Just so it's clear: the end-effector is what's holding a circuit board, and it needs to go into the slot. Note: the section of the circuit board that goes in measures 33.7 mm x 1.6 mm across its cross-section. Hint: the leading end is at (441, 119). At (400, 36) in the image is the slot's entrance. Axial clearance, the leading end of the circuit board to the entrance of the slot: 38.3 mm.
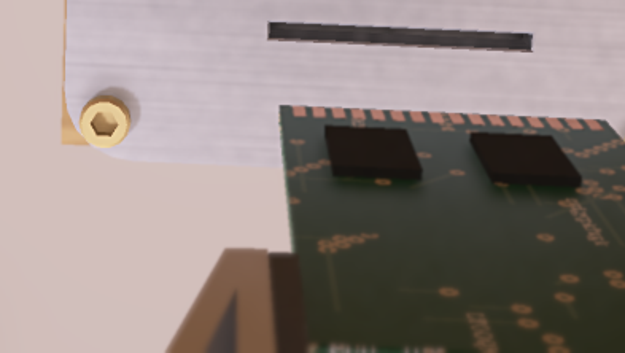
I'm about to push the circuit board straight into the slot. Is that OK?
Yes. It's lined up and straight, so push it straight in.
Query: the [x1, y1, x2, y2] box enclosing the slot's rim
[268, 22, 533, 50]
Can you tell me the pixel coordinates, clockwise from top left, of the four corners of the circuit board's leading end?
(279, 104), (604, 119), (603, 134), (278, 119)
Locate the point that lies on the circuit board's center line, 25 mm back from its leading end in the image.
(482, 202)
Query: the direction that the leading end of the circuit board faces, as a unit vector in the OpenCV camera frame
[0.01, -0.18, 0.98]
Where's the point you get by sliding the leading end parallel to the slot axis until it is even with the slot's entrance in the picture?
(399, 36)
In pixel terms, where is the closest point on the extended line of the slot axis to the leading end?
(443, 119)
